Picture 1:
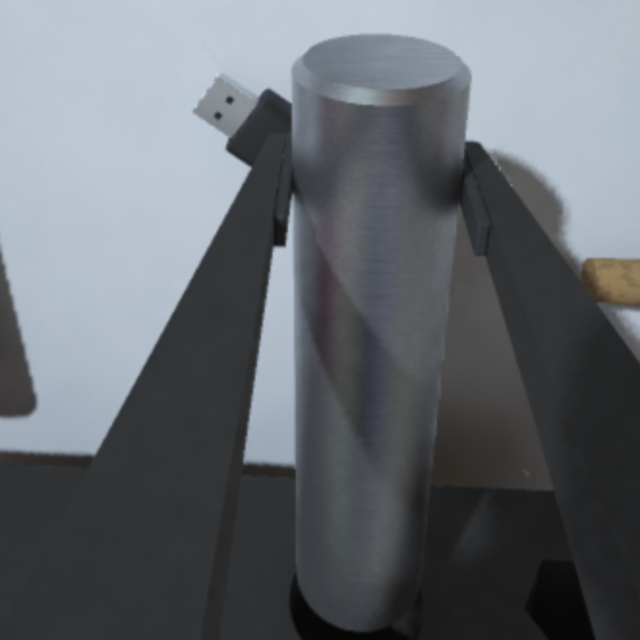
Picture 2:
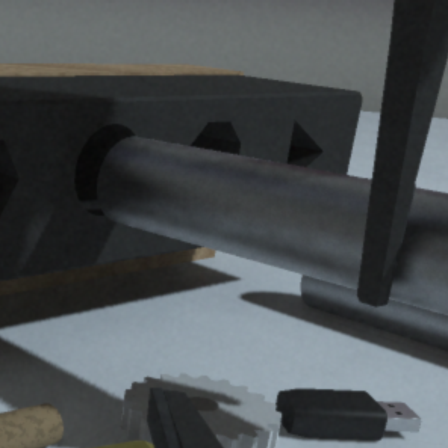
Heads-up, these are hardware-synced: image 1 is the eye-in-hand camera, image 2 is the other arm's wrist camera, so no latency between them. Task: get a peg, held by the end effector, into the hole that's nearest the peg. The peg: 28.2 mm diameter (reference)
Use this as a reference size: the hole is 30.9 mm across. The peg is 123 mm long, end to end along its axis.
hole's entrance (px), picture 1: (356, 599)
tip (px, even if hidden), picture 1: (358, 571)
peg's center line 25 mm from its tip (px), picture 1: (361, 495)
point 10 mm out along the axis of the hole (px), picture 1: (358, 570)
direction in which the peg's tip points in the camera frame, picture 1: [0.00, 0.90, 0.43]
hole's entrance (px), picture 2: (109, 170)
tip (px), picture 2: (124, 179)
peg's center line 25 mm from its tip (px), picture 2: (182, 192)
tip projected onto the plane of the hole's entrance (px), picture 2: (108, 175)
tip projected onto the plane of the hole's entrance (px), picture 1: (356, 593)

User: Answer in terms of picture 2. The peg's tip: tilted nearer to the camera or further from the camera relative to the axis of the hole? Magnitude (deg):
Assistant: 1° nearer

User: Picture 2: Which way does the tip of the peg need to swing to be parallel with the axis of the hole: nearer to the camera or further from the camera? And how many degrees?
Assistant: 1° further

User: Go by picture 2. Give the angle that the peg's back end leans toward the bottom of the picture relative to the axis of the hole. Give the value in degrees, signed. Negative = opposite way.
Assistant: -2

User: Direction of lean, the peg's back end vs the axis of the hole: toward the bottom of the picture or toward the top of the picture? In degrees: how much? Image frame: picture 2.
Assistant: 2° up

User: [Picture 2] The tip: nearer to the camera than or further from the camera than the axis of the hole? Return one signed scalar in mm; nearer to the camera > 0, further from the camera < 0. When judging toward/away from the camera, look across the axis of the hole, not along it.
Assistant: 0

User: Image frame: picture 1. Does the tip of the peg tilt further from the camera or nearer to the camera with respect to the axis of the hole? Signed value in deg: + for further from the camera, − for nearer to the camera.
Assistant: +1

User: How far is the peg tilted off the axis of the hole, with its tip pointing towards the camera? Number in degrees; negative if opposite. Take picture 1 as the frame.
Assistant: -1
